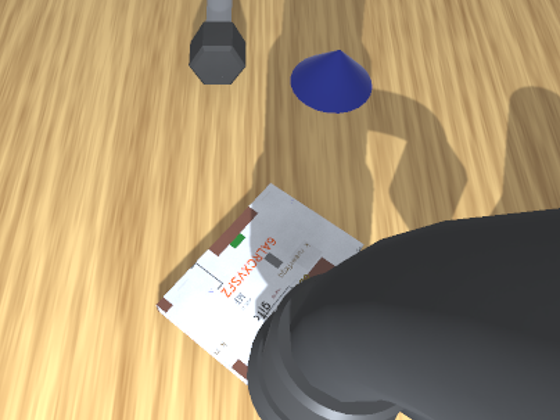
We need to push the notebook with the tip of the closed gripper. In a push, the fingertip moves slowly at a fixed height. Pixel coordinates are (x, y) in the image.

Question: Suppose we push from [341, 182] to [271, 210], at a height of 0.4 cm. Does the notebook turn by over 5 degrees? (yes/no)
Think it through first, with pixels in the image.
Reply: In the image, it goes mostly left.
The center of mass is at [262, 276].
The push's line passes above the center of mass.
Pushing left, above the center of mass, turns it counterclockwise.
Answer: yes
